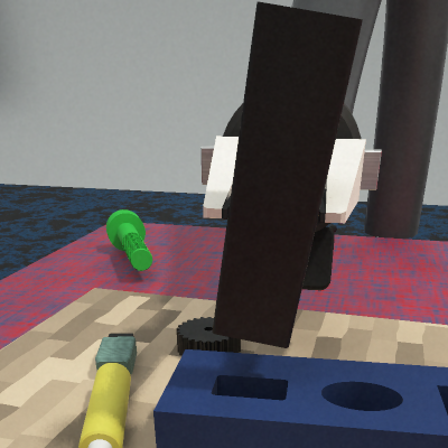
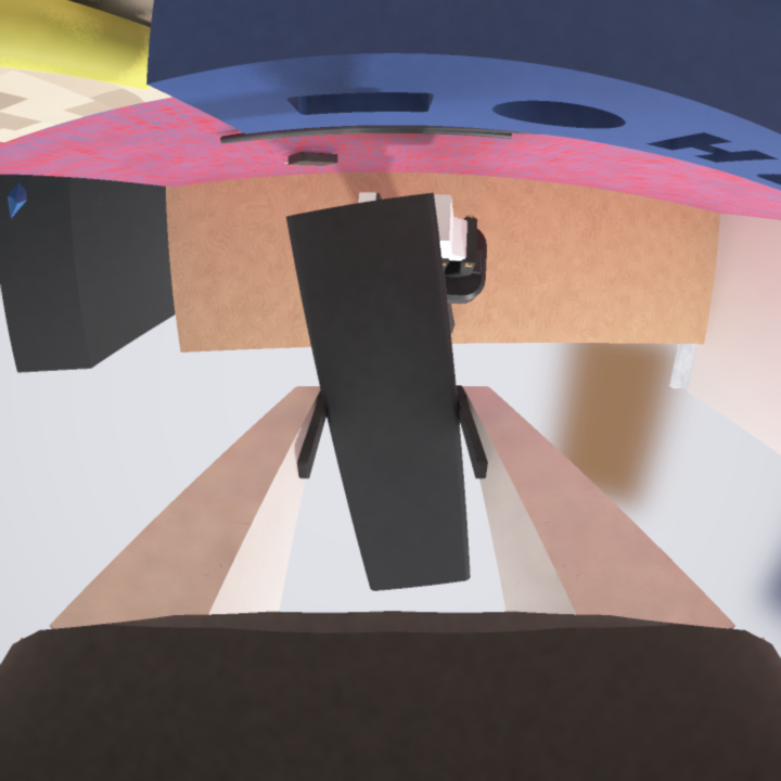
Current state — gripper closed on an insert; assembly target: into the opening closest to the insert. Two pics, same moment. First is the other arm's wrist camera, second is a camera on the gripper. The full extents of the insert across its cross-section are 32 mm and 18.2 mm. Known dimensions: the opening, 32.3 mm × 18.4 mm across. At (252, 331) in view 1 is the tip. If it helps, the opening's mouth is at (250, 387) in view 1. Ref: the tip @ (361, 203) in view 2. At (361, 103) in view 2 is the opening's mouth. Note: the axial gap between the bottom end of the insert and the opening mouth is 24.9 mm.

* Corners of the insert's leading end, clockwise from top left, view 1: (218, 316), (291, 330), (288, 348), (211, 333)
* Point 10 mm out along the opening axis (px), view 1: (250, 366)
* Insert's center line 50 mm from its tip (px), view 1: (274, 210)
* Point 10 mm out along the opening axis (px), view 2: (361, 142)
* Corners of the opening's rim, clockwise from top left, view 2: (284, 97), (434, 93), (428, 112), (301, 115)
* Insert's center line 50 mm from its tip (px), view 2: (392, 402)
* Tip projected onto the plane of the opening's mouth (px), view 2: (360, 100)
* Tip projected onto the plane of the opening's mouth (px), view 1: (251, 383)
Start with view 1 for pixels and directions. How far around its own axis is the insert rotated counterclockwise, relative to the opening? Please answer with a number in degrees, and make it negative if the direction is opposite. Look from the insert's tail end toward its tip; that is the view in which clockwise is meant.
0
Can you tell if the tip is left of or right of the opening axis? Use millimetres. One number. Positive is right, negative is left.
0.3
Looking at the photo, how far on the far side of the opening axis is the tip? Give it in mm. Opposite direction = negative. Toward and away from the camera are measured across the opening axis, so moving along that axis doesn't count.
3.1
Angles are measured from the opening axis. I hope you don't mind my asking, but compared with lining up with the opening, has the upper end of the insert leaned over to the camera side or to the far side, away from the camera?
Camera side
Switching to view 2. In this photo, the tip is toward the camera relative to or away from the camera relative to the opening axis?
Toward
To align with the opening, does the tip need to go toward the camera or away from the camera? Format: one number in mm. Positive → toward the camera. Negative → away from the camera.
-3.1
